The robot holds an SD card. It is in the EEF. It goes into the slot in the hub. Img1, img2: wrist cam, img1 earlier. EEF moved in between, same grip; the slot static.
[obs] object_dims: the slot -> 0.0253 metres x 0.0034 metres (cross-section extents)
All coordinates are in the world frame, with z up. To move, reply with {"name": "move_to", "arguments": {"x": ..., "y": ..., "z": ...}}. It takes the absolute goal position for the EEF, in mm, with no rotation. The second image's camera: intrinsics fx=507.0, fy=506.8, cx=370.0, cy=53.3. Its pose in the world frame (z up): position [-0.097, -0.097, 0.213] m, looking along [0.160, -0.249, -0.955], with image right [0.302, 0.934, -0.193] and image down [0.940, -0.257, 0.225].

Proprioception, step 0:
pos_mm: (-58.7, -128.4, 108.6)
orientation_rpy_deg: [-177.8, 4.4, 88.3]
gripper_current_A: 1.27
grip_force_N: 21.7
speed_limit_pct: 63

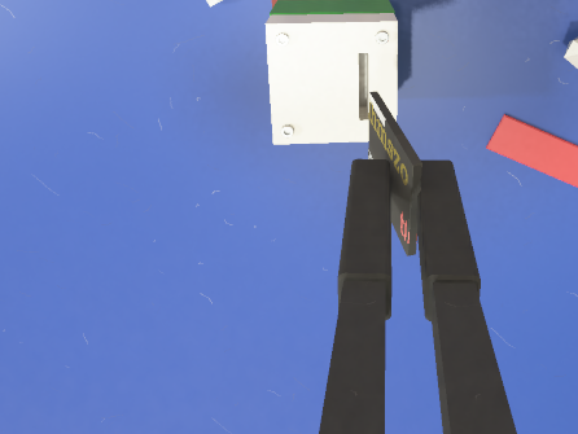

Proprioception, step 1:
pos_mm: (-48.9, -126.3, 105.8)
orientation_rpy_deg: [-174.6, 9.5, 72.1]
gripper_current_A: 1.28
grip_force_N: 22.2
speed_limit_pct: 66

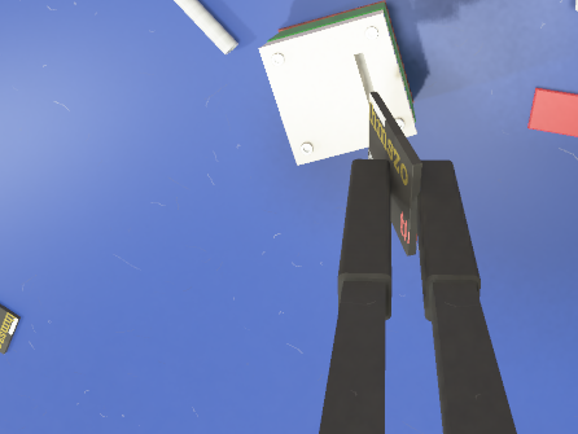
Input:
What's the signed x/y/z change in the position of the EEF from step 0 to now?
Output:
(9.8, 2.1, -2.8)
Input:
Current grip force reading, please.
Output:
22.2 N
